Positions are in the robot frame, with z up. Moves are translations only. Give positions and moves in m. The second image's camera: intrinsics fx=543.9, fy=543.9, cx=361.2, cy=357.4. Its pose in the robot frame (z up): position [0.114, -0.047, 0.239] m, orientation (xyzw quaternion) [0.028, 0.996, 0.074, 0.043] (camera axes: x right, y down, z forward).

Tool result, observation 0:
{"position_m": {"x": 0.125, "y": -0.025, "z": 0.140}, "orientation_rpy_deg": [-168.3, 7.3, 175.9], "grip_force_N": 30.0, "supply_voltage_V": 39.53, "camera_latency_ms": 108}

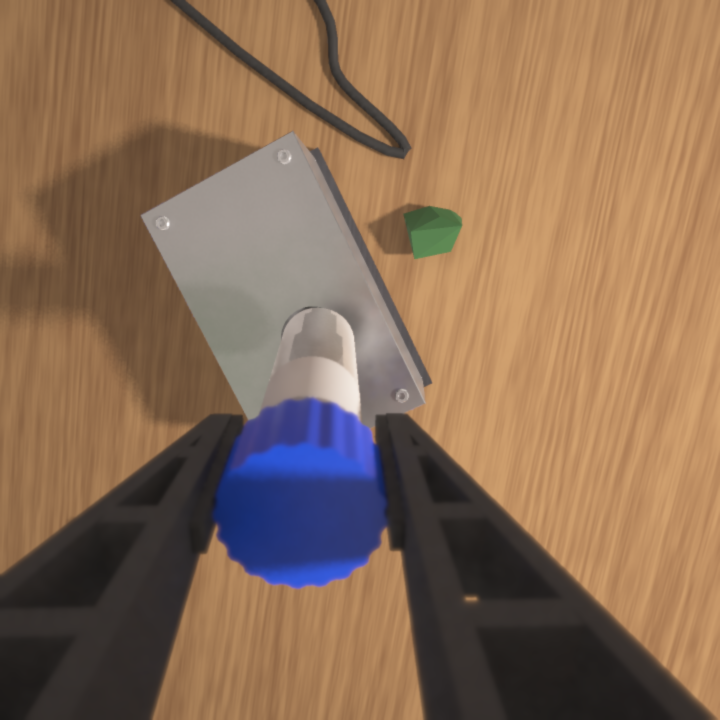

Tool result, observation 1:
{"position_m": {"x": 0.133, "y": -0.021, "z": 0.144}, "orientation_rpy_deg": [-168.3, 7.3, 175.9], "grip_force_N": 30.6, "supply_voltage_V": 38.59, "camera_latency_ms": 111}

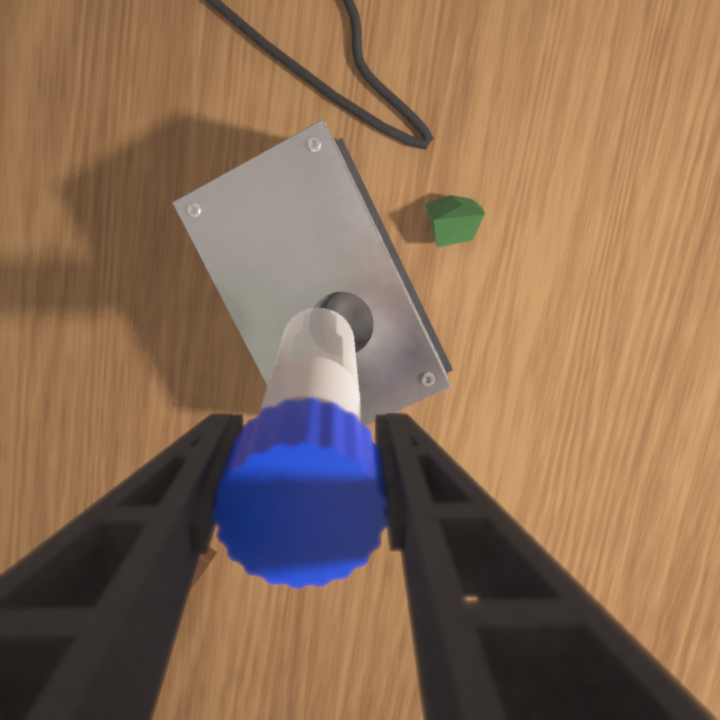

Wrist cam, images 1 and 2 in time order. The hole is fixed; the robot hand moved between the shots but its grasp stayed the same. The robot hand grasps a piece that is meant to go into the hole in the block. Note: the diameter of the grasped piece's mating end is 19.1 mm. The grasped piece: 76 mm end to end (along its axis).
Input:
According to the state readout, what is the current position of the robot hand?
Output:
{"x": 0.133, "y": -0.021, "z": 0.144}
